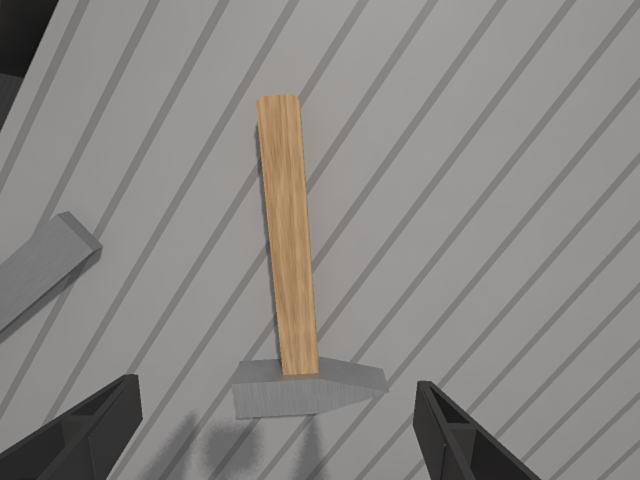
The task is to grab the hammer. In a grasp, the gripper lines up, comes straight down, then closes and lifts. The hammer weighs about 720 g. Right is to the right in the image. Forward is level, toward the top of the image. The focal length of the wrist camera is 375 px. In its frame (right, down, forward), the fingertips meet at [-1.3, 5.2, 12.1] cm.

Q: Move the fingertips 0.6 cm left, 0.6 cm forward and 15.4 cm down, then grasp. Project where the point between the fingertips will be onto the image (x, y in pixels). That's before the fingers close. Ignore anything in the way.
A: [291, 248]

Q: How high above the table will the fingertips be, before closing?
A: 1.4 cm

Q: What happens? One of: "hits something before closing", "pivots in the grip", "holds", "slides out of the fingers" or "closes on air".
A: pivots in the grip
